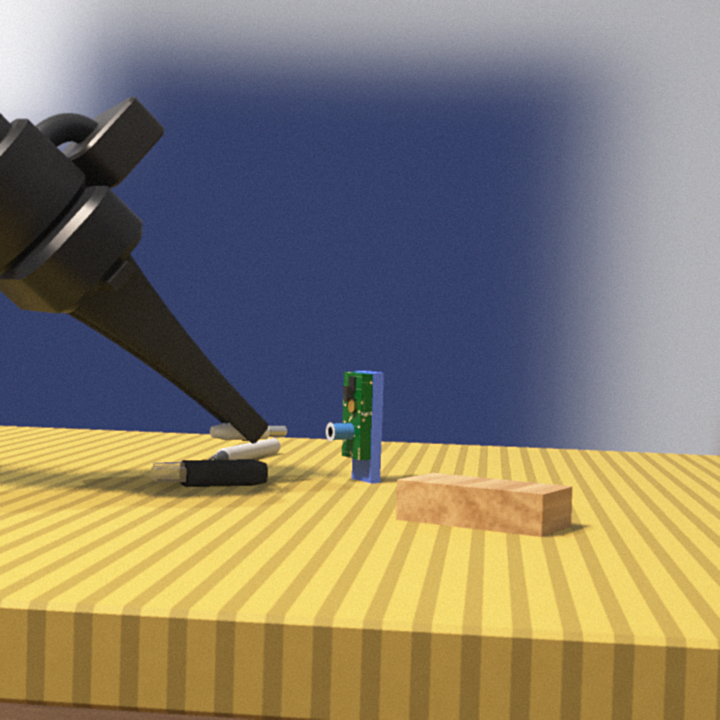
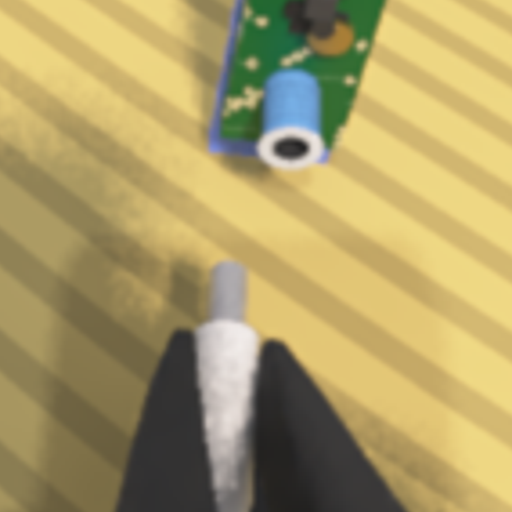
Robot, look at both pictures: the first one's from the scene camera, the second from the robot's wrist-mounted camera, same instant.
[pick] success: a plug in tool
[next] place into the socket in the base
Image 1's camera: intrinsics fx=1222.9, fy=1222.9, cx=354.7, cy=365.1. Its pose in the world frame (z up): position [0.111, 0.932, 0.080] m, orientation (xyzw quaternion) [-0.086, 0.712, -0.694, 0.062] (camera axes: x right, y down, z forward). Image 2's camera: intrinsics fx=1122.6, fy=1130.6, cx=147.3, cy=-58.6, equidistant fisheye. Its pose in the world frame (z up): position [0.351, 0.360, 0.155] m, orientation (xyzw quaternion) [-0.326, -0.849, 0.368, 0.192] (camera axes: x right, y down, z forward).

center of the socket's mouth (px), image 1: [330, 431]
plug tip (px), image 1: [285, 431]
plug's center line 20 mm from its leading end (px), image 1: [250, 431]
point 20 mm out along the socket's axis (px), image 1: [296, 432]
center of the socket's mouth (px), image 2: [290, 148]
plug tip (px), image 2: [229, 267]
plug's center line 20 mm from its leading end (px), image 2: [221, 399]
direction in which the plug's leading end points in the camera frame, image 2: [0.09, -0.65, 0.75]
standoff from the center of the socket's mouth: 22.1 mm
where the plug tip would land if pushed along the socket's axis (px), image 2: [235, 142]
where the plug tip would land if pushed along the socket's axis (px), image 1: [323, 430]

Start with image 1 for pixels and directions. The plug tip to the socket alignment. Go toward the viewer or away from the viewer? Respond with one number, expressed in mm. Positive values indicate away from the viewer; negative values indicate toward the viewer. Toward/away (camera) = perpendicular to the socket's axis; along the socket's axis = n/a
-8.3

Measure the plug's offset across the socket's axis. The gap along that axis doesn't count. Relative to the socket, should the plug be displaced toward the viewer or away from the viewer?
Toward the viewer
